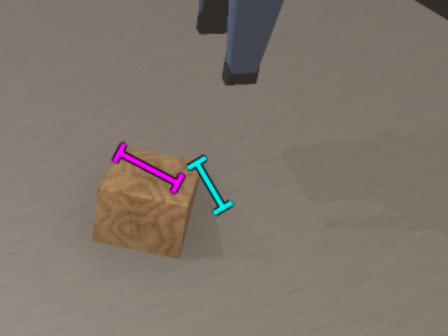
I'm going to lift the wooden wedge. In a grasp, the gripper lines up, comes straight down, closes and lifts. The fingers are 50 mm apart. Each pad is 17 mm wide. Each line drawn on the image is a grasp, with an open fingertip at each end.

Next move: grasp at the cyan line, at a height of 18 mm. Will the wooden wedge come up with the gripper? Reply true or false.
false
